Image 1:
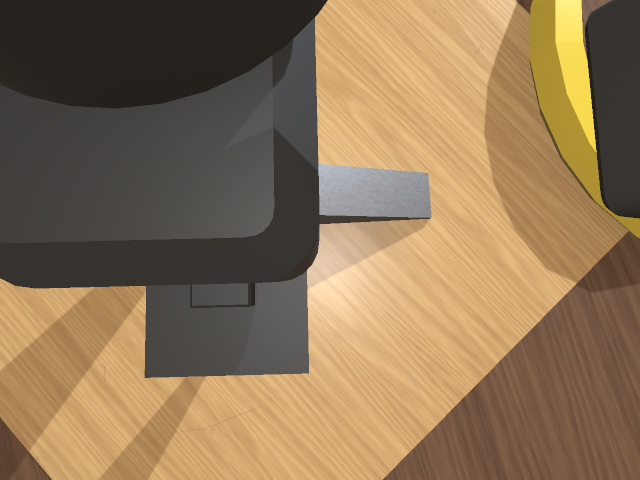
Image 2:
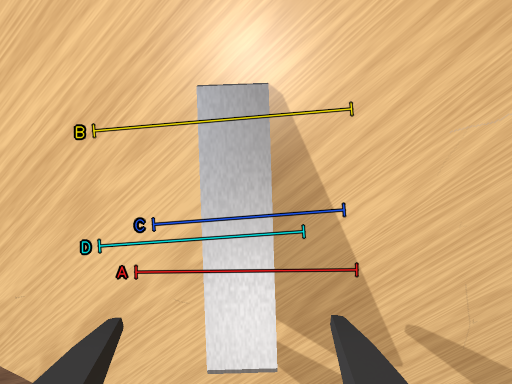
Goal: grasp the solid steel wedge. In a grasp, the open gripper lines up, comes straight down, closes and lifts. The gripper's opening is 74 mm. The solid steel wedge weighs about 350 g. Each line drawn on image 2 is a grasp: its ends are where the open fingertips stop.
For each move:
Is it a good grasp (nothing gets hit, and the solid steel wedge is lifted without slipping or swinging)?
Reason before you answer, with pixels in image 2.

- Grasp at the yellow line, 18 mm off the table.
Open fingertips: [93, 130] and [351, 108]
Way in: clear.
Between the pads: nothing. They close 10 mm short of it.
Answer: No
